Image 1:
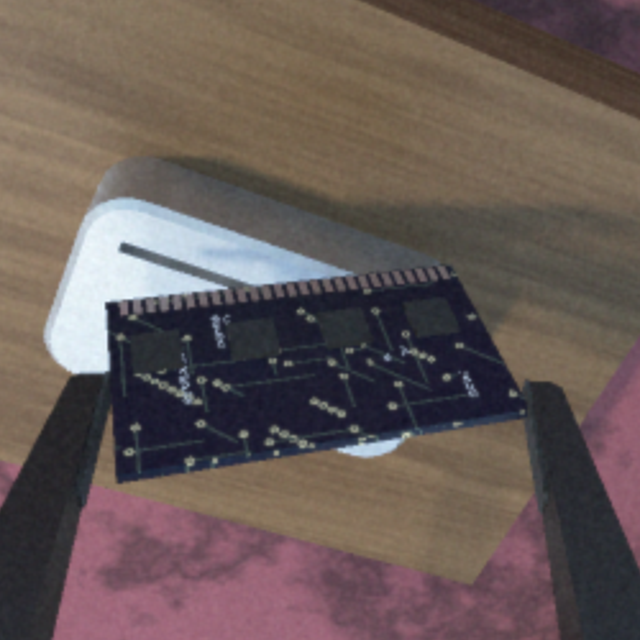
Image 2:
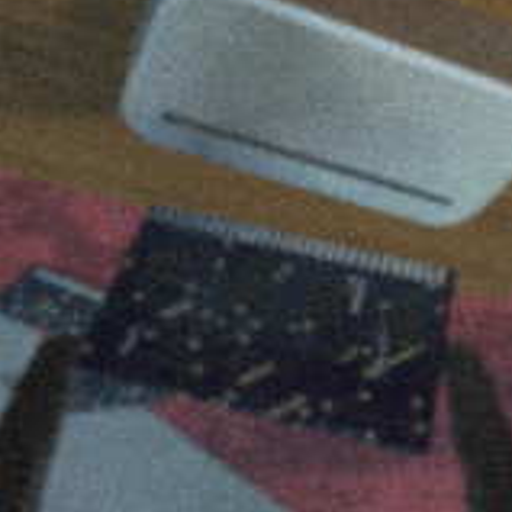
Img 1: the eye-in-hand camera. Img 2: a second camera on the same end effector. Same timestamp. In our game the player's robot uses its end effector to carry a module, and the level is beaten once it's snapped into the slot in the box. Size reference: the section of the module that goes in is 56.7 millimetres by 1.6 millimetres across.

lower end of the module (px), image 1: (286, 285)
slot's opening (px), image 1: (278, 299)
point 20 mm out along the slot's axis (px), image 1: (273, 368)
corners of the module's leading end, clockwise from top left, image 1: (110, 300), (445, 264), (444, 271), (111, 308)
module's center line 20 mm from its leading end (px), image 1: (311, 366)
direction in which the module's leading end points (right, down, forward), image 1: [-0.29, -0.53, 0.80]
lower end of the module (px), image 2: (302, 238)
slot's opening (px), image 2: (315, 161)
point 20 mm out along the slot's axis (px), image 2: (313, 253)
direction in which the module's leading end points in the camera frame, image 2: [0.21, -0.70, 0.69]
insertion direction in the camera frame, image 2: [-0.01, -0.78, 0.63]
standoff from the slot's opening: 10.3 mm
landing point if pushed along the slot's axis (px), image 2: (303, 194)
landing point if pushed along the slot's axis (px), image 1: (288, 253)
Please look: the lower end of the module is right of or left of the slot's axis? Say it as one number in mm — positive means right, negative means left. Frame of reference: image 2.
-2.1
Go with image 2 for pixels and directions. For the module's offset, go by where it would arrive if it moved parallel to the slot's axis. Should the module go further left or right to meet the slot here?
right
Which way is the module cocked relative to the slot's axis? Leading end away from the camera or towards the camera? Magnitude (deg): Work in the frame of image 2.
5 degrees away
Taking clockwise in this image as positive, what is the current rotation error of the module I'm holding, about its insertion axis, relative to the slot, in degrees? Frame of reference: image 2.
-21°
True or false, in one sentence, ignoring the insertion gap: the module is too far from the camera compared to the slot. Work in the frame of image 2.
True, it is too far from the camera.
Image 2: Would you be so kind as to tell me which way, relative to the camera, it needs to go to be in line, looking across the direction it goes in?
Toward the camera
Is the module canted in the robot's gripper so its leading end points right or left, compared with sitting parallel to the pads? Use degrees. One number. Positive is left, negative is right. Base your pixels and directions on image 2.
-14
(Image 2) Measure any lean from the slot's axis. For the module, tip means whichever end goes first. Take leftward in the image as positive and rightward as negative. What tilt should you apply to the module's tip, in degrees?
12°
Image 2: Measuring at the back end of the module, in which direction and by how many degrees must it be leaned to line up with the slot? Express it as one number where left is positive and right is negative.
-12°
